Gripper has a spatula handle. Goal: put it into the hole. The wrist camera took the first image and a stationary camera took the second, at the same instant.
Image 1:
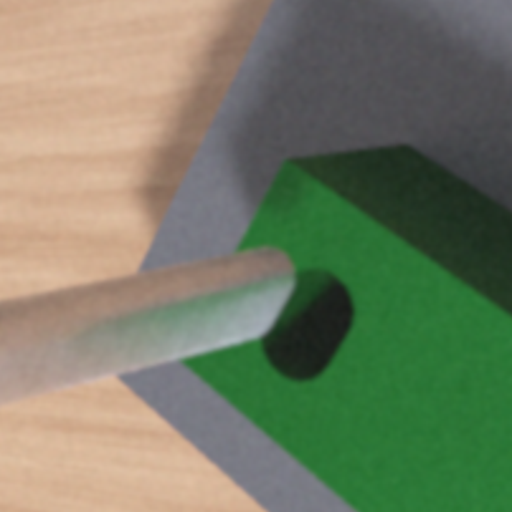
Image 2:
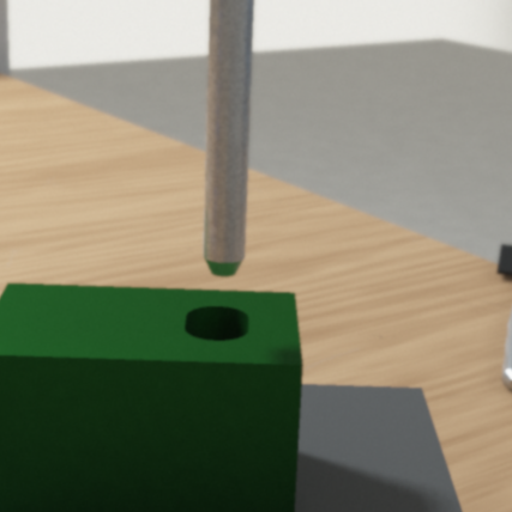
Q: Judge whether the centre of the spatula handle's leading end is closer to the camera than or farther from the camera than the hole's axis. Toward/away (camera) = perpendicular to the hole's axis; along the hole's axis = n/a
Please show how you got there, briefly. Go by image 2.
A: Image 2: leading end at [223, 269], hole at [217, 322]
Image 1: leading end at [274, 289], hole at [306, 325]
Let g be the gap along the axis, d the offset away from image 2's camera, and s the offset to the right in image 2
s ≈ 1.0 mm
In image 2 it looks 10.9 mm out along the axis: 0.93 g + 0.37 d = 10.9
In image 1 it looks -6.6 mm across the axis (down is positive): 0.64 d - 0.77 s = -6.6
Solving: g = 15.3 mm, d = -9.1 mm
Answer: Closer
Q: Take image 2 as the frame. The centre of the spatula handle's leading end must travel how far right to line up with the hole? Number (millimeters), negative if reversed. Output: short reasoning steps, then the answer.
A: Leading end at [223, 269], hole at [217, 322]
Gap along the axis ≈ 15.3 mm
Pushed straight in, it lands at [221, 339]
Its miss has a component of 4.9 px right
Scale that way ≈ 4.74 px/mm
Offset = 4.9 / 4.74 = 1.0 mm
Answer: -1.0
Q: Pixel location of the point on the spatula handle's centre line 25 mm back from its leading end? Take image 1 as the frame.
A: [175, 312]
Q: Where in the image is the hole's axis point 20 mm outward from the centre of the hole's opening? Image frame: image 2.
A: [219, 234]
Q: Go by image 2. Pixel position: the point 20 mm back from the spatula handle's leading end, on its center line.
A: [226, 174]
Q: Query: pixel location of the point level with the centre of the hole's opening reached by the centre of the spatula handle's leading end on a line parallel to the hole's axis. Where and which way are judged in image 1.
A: [327, 276]
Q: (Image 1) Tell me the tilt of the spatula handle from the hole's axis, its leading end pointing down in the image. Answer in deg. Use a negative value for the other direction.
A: 0
